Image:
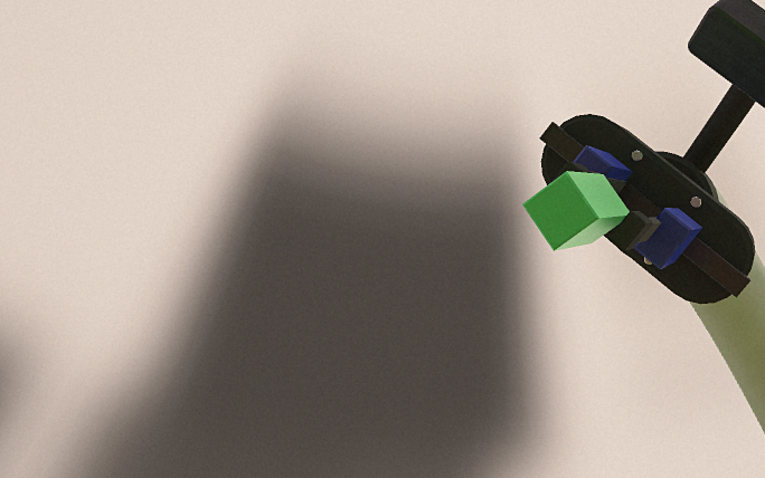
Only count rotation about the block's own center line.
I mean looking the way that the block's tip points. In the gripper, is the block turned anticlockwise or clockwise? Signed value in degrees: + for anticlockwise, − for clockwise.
16
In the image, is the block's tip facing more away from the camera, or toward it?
toward
